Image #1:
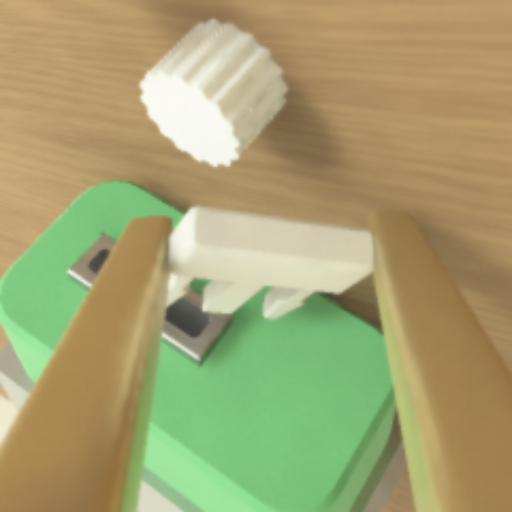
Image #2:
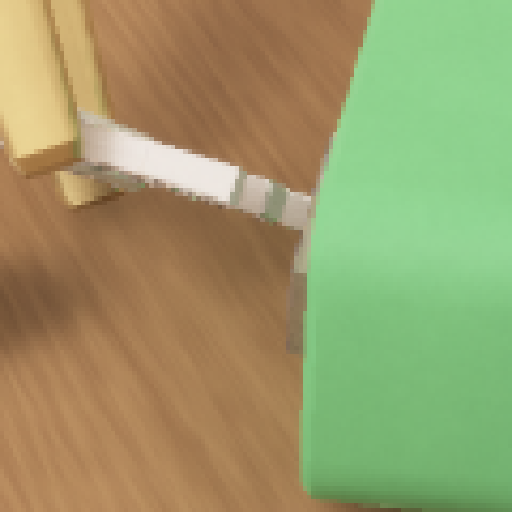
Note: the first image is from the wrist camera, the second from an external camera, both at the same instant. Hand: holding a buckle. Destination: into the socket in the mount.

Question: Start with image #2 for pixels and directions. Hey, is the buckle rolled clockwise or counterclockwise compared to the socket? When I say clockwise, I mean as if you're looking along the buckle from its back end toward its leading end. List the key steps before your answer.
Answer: Across its leading end, its midline runs from (270, 219) to (282, 185)
Matched to the socket, that would run from (276, 218) to (277, 186)
So it's rolled about 35° counterclockwise
Final answer: counterclockwise
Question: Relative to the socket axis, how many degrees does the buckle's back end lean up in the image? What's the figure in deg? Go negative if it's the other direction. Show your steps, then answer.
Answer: Leading end at (276, 202)
20 mm back along its center line: (139, 160)
If it were straight, that would be at (115, 187)
The difference has a component of 30.2 px up in the image
At about 8.09 px/mm, that's 30.2 / 8.09 = 3.7 mm
Its back end leans asin(3.7 / 20) = 11° that way, so its leading end points down in the image
Final answer: 11
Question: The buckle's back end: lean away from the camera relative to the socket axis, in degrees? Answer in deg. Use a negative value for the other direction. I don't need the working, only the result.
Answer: 21
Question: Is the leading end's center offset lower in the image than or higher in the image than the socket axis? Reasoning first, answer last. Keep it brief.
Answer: Leading end at (276, 202), socket at (308, 240)
Gap along the axis ≈ 5.9 mm
Pushed straight in, it lands at (324, 206)
Its miss has a component of 35.5 px up in the image
Scale that way ≈ 8.29 px/mm
Offset = 35.5 / 8.29 = 4.3 mm
Final answer: higher
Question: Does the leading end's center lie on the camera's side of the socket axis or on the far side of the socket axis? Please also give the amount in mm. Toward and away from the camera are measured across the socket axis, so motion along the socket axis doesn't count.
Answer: far side, 14.9 mm
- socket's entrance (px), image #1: (148, 291)
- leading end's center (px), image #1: (216, 301)
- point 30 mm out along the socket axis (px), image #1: (128, 210)
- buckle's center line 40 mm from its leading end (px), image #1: (285, 239)
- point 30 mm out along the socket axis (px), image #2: (60, 218)
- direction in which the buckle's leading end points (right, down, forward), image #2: [0.79, 0.31, -0.53]
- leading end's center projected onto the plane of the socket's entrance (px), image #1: (218, 315)
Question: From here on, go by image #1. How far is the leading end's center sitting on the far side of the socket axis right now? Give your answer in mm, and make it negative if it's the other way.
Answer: -8.6
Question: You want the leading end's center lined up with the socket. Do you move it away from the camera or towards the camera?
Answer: away
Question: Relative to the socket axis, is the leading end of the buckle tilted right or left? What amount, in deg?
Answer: left, 16°
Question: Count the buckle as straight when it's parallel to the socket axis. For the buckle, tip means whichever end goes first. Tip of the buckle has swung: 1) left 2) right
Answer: 1
